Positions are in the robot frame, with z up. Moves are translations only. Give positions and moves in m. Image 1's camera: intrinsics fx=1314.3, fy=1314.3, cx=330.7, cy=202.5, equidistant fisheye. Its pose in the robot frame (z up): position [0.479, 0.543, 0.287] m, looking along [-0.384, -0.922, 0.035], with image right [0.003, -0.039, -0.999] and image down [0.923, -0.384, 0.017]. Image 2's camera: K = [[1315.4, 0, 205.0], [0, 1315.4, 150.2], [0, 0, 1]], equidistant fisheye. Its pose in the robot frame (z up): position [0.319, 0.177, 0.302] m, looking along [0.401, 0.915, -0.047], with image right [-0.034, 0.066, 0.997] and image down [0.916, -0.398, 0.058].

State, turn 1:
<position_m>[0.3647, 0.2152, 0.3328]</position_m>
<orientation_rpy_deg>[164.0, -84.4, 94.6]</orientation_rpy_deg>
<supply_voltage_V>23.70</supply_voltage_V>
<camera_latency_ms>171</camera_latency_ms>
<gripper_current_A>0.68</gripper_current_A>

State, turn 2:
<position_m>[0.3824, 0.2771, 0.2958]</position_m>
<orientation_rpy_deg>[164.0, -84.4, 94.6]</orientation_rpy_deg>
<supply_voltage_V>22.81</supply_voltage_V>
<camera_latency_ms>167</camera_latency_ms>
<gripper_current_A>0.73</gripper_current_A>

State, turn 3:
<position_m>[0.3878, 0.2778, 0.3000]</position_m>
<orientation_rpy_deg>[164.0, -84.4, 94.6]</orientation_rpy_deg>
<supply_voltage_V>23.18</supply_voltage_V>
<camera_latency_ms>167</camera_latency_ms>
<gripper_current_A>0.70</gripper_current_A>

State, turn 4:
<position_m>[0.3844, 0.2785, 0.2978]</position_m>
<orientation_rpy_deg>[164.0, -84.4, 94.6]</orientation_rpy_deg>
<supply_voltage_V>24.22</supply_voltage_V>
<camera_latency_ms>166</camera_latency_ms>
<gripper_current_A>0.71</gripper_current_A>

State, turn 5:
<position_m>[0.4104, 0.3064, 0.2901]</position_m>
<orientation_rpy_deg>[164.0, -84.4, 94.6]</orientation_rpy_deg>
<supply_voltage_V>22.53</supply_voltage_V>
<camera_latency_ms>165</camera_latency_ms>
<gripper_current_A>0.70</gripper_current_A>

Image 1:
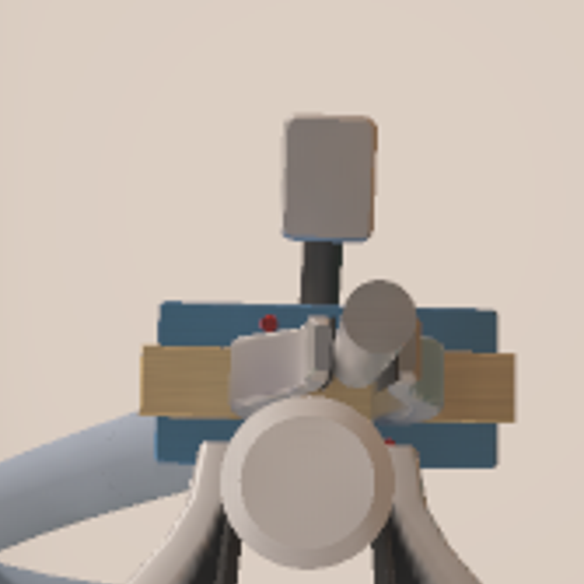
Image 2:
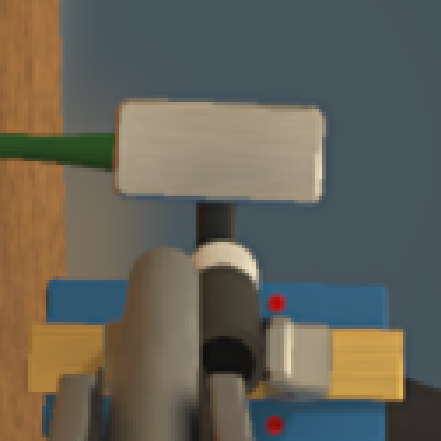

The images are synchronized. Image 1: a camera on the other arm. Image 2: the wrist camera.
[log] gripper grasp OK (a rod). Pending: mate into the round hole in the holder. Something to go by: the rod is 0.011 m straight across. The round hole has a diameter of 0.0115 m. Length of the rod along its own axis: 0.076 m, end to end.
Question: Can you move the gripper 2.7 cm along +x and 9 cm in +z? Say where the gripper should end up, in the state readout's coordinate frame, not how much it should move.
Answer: [0.4374, 0.3064, 0.3801]
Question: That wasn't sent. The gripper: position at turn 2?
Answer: [0.3824, 0.2771, 0.2958]
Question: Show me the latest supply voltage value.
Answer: 22.53 V
